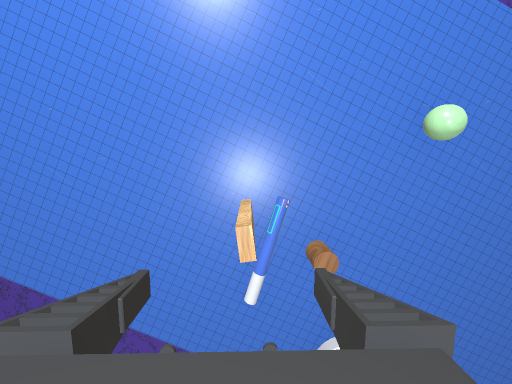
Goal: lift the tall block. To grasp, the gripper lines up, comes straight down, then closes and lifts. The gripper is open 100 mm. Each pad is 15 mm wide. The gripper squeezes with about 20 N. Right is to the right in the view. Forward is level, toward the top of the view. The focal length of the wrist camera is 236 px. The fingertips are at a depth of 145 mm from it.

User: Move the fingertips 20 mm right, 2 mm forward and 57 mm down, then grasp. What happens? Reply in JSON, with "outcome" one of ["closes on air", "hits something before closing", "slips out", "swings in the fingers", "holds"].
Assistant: {"outcome": "holds"}
